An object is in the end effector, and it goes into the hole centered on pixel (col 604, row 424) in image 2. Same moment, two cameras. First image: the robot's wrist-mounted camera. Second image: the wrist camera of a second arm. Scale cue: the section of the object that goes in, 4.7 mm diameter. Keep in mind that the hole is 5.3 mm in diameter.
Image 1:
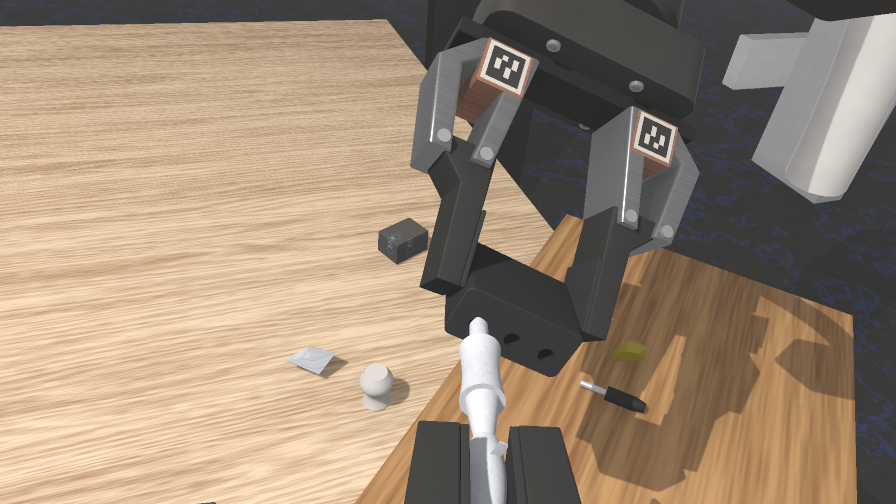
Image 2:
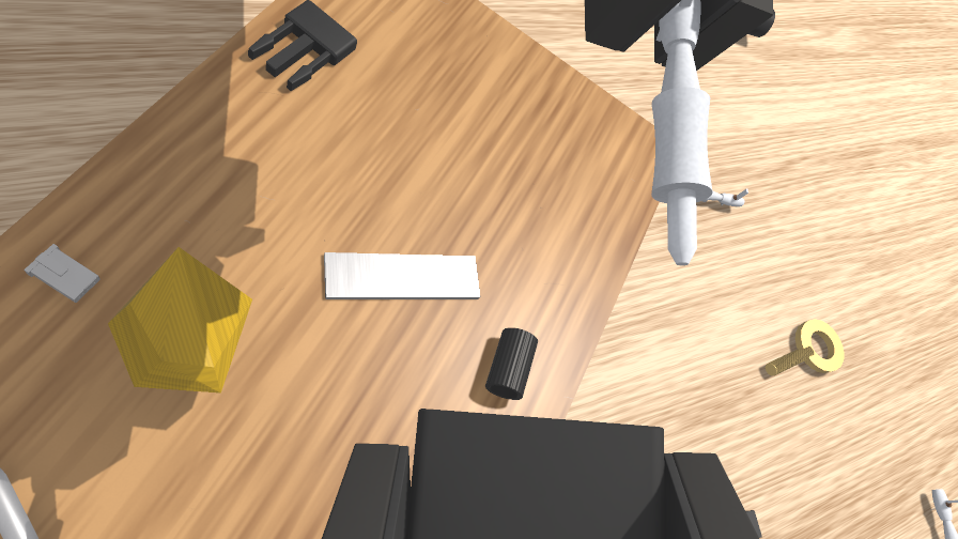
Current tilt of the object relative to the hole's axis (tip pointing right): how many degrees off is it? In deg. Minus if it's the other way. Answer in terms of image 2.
0
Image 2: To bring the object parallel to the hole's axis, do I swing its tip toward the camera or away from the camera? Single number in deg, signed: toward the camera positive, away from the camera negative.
0
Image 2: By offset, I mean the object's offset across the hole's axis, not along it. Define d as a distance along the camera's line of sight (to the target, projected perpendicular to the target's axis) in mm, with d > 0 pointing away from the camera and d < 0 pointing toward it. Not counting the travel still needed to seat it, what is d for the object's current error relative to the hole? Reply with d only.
-15
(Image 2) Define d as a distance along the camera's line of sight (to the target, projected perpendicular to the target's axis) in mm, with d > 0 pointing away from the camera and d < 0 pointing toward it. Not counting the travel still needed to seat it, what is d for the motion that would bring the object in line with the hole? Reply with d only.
15
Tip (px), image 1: (478, 320)
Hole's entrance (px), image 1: (476, 324)
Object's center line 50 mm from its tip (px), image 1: (486, 480)
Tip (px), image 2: (682, 264)
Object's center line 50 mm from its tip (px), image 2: (679, 5)
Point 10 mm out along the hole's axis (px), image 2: (605, 369)
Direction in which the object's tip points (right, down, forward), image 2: [-0.07, 0.96, -0.26]
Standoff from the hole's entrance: 26 mm
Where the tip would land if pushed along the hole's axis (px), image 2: (683, 427)
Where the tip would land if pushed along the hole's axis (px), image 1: (476, 269)
